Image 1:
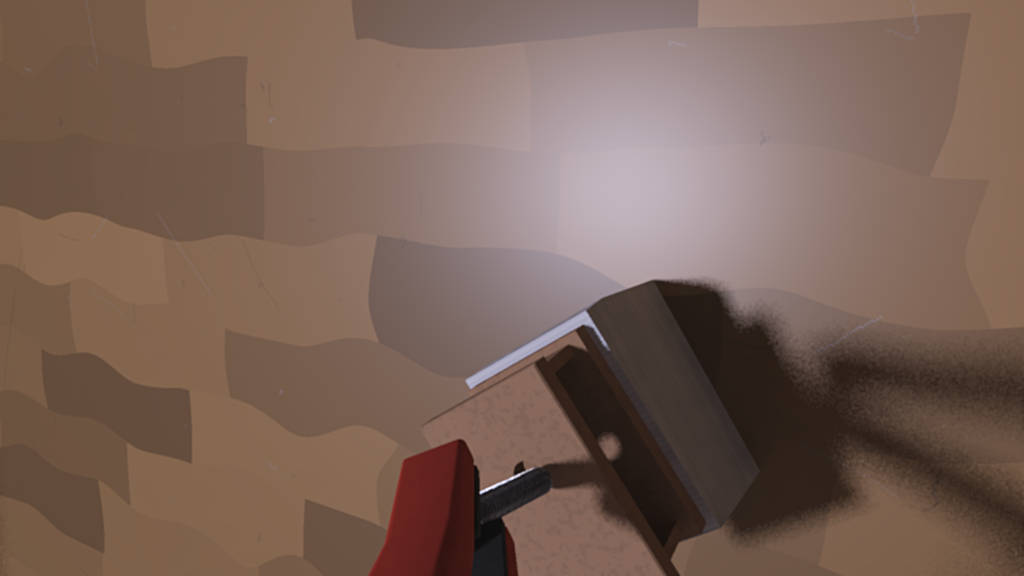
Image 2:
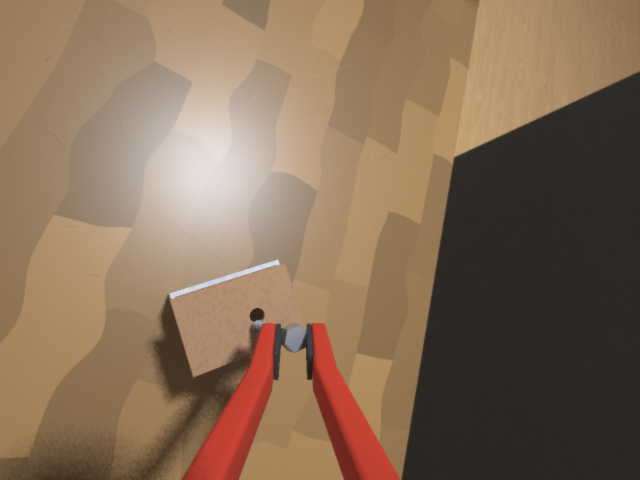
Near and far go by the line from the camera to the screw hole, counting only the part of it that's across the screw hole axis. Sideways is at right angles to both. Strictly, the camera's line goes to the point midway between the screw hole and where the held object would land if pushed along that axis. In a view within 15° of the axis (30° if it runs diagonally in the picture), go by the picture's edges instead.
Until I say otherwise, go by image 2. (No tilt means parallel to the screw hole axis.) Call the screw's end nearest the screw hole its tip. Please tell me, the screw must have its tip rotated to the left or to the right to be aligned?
To the right.
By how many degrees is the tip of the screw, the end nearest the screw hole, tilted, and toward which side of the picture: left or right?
14° to the left
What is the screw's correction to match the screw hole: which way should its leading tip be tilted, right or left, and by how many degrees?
Right, 14 degrees
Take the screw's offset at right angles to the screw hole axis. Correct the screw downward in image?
No
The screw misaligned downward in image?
Yes
